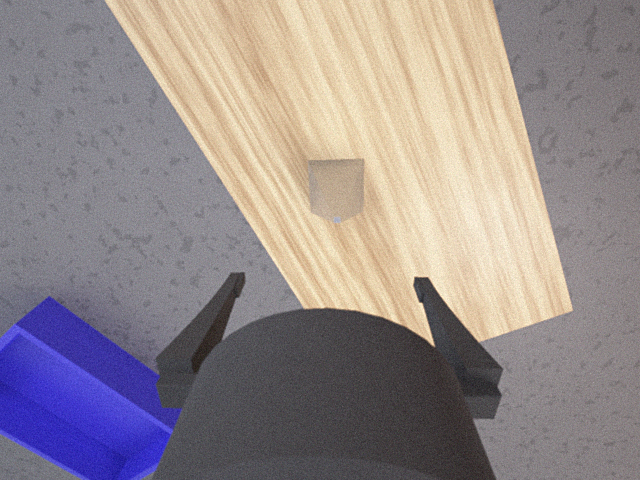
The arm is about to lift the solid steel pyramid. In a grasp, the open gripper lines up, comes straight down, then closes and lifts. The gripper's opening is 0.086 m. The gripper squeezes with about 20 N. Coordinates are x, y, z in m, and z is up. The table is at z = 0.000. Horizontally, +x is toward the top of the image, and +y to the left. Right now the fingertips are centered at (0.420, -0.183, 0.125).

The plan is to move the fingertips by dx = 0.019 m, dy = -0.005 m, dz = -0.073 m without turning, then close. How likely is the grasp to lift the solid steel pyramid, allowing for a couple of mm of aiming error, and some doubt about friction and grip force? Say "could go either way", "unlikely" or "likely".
could go either way

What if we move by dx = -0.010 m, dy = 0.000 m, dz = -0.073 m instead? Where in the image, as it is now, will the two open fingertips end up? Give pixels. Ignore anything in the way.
(269, 233) and (391, 235)

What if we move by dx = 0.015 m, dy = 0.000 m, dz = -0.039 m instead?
(257, 219) and (403, 222)

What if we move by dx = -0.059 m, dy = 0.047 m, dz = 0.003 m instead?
(174, 363) and (321, 368)

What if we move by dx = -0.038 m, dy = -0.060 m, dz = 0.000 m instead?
(358, 336) and (515, 340)
